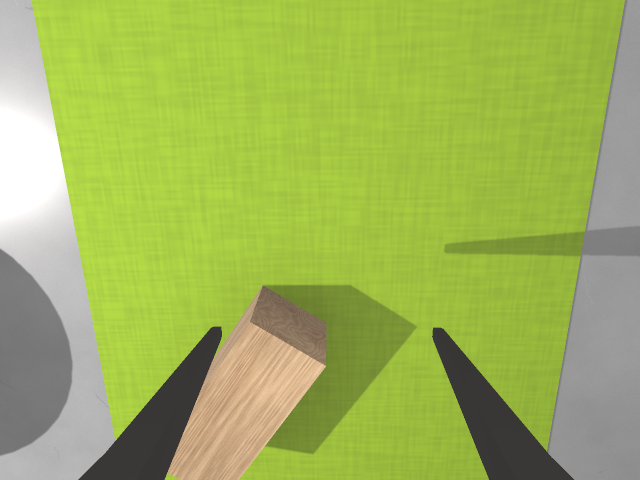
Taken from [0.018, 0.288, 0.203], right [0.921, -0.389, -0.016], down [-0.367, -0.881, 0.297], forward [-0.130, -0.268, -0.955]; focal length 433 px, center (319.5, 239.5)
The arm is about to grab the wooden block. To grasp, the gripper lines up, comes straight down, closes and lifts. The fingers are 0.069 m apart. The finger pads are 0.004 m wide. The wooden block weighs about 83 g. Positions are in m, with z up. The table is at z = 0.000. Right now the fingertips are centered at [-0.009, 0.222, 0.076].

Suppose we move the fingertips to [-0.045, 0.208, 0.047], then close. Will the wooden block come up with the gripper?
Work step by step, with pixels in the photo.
Open fingertips: [176, 353] and [343, 354]
Their height above the table: 0.047 m
Way in: clear.
Between the pads: nothing. They close 0.008 m short of it.
Answer: No

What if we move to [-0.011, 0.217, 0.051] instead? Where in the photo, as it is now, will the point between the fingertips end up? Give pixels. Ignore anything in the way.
[328, 311]

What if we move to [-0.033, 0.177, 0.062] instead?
[317, 428]

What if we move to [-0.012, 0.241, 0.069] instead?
[298, 278]

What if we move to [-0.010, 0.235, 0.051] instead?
[311, 271]
